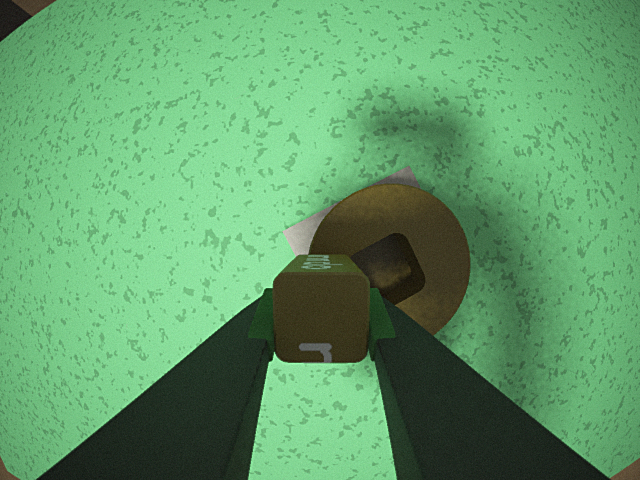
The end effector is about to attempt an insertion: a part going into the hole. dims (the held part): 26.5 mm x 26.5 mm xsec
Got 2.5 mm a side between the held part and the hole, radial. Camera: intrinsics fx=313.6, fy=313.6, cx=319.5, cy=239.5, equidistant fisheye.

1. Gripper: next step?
Roll the part 27.7° counterclockwise, as seen from its back end. Move the part 30.9 mm right and 4.1 mm up in the image. Then slide it straight in.
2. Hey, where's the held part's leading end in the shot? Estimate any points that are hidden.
[322, 282]
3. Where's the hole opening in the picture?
[387, 273]
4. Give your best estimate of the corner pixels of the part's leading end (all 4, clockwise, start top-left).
[294, 255], [349, 255], [348, 308], [295, 308]
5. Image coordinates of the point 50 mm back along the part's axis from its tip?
[321, 310]
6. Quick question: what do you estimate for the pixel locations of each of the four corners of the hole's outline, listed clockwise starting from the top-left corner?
[342, 259], [402, 227], [429, 285], [372, 317]
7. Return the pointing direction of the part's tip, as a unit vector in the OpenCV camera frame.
[0.01, -0.03, 1.00]
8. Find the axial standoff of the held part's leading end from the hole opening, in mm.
0.5 mm
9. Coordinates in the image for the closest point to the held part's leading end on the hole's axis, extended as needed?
[388, 273]
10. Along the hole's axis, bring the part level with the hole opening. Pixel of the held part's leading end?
[322, 282]
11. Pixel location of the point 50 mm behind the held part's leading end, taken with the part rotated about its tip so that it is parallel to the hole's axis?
[323, 313]
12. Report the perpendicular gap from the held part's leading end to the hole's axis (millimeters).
31.1 mm
